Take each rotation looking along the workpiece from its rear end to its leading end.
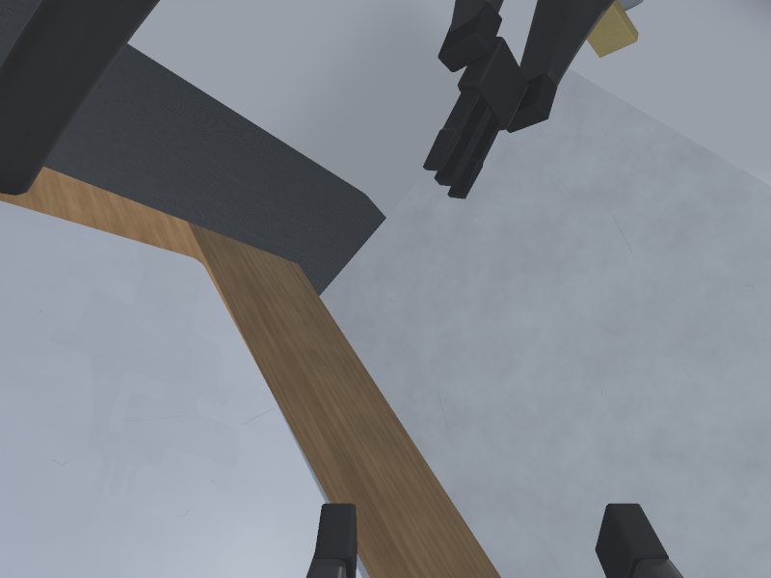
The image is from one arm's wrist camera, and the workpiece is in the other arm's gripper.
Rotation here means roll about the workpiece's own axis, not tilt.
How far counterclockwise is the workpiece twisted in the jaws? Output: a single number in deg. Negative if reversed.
13
